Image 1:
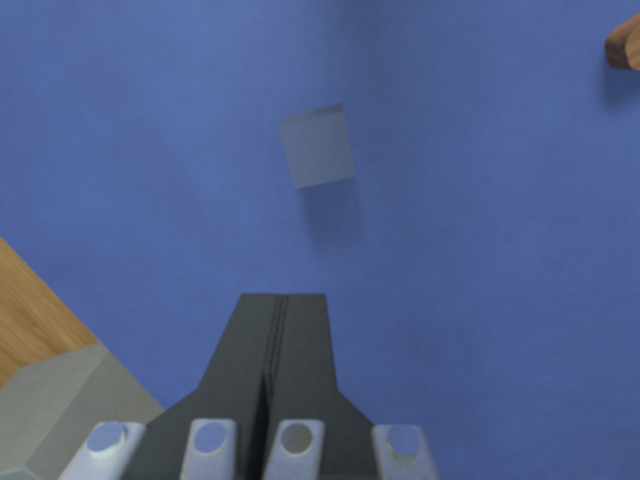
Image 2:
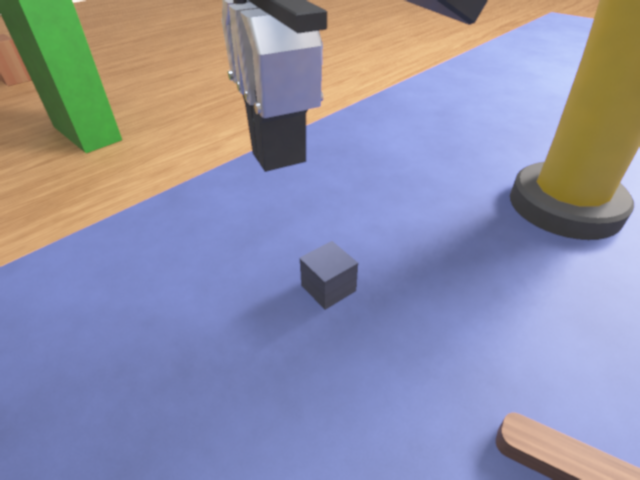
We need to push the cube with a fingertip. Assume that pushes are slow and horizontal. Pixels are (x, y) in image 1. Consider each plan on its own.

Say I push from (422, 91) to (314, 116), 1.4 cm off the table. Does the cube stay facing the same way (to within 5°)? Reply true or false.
false

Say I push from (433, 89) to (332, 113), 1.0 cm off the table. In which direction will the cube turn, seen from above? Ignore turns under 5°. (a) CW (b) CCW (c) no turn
b

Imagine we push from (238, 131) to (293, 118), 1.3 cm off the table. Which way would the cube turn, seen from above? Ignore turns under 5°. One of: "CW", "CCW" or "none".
CW
